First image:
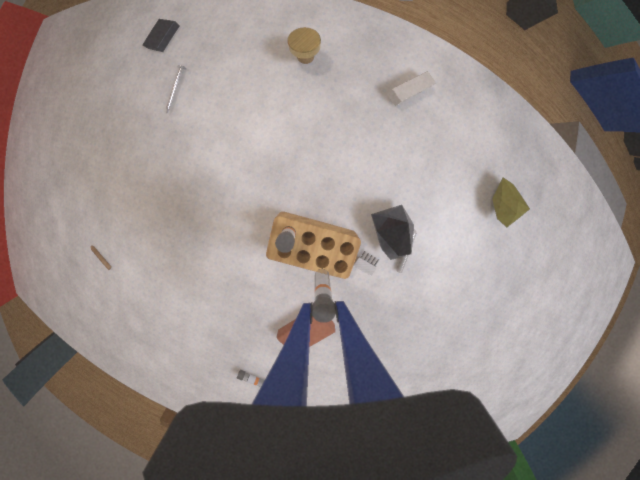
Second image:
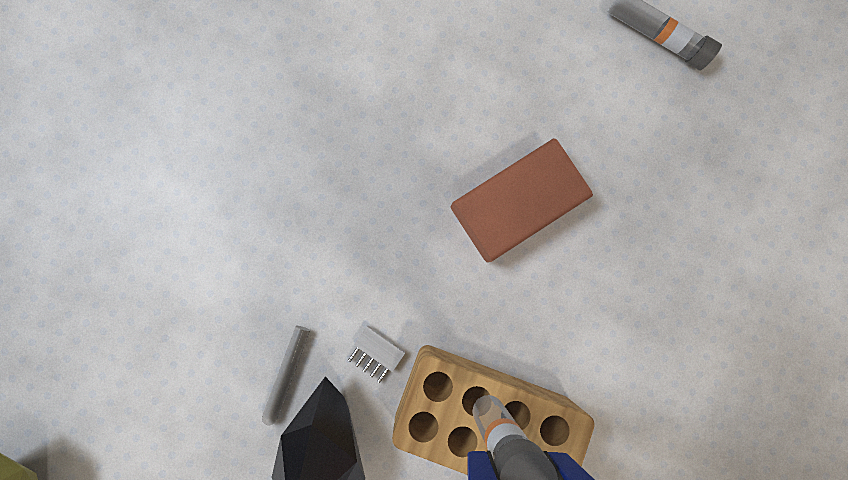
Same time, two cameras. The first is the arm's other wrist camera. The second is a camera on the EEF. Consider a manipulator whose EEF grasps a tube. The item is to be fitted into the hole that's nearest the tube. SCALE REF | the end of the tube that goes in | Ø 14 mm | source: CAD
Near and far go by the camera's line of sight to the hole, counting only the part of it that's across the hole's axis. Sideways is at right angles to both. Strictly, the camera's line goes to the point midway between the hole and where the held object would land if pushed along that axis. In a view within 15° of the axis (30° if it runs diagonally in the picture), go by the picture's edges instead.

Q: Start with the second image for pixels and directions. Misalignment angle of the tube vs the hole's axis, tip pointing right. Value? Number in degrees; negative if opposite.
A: 0
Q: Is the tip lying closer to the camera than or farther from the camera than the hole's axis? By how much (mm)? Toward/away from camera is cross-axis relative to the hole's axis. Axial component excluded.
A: 2.6 mm closer
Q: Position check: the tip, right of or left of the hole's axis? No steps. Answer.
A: Right
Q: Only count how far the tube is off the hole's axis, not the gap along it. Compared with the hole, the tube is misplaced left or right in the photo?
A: Right
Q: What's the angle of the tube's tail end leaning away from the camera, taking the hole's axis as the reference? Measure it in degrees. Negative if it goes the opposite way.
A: -1
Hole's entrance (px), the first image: (322, 261)
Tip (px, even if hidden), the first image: (322, 274)
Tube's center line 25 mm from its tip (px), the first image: (322, 287)
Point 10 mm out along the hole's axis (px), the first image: (322, 265)
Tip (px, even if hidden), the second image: (488, 411)
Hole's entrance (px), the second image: (476, 401)
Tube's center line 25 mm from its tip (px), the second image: (499, 431)
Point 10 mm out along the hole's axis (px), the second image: (479, 407)
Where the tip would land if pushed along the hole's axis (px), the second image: (479, 394)
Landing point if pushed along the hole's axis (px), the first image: (321, 264)
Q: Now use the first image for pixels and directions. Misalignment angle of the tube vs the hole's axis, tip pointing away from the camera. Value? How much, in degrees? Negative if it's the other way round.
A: -1
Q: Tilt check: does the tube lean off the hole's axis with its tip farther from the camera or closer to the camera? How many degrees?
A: 1° closer
